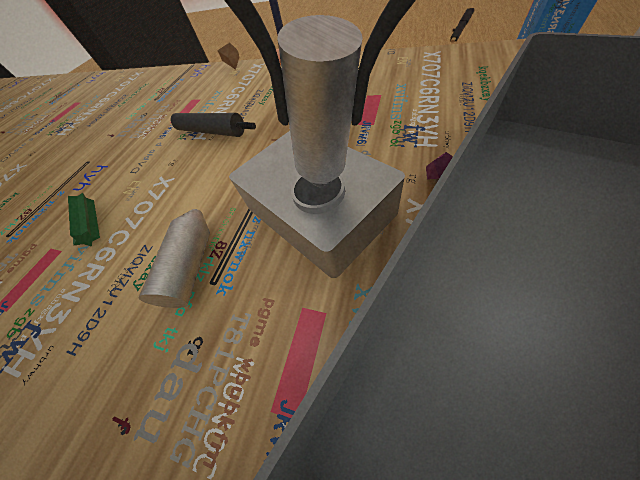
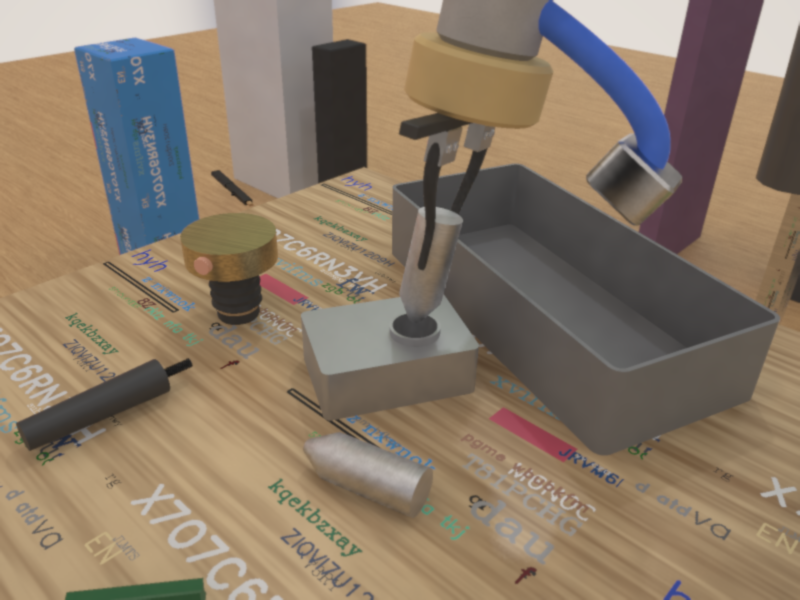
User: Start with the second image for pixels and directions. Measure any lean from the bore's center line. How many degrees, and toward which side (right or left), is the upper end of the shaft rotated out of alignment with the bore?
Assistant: 11° to the right
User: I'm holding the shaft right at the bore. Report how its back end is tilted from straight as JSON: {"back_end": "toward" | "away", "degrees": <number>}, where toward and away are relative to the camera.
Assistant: {"back_end": "away", "degrees": 5}
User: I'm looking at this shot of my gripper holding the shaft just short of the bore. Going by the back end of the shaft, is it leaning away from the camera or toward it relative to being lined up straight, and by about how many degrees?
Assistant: Away from the camera, 5°
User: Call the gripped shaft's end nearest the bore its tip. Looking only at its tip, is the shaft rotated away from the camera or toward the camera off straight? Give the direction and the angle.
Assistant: Toward the camera, 5°
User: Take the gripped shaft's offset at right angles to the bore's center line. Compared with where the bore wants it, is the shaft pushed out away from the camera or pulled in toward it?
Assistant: Pushed out
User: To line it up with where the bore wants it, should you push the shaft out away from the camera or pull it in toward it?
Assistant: Pull in
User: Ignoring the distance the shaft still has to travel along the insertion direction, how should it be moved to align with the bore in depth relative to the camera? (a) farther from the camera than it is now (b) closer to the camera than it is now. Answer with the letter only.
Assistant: b
